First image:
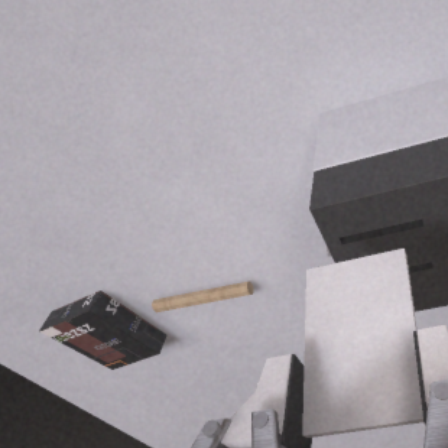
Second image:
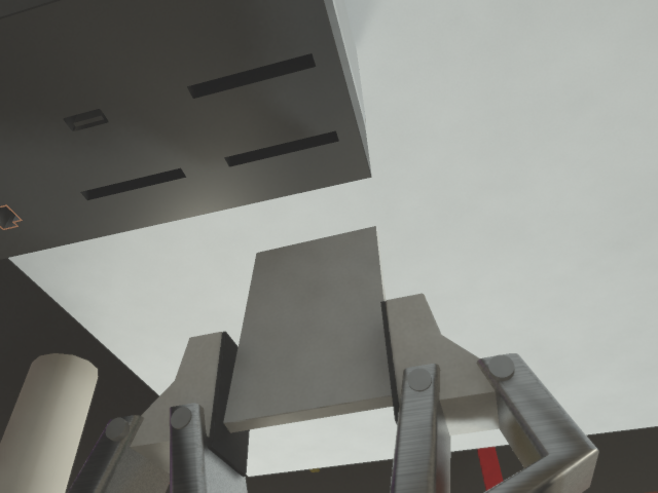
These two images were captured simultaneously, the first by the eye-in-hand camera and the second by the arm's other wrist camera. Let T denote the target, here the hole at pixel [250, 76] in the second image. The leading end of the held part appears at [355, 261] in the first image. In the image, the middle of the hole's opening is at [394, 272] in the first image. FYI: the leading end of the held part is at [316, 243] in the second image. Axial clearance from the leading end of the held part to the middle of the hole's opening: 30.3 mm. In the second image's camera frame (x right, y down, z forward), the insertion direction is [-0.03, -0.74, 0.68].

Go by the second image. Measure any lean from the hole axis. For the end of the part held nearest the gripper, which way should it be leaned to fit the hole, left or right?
right

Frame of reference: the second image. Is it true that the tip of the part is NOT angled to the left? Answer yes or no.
yes

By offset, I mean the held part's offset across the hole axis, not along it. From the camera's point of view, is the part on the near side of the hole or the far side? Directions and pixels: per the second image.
The far side.

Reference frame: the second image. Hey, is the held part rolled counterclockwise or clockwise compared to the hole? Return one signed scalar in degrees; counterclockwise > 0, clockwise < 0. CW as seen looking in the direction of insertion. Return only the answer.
+1

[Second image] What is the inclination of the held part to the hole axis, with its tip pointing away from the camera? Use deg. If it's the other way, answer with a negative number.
+10

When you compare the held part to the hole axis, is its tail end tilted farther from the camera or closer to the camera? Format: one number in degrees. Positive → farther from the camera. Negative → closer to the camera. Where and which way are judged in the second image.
-10
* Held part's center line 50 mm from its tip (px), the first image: [363, 399]
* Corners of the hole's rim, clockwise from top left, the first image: [356, 277], [432, 262], [433, 268], [358, 283]
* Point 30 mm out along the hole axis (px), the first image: [399, 322]
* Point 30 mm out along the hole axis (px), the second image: [241, 141]
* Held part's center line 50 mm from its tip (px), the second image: [310, 381]
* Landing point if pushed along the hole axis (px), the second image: [315, 177]
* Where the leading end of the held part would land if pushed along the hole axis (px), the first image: [355, 210]

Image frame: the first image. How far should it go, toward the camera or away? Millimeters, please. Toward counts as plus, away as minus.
-38 mm

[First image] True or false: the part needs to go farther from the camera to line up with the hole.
True
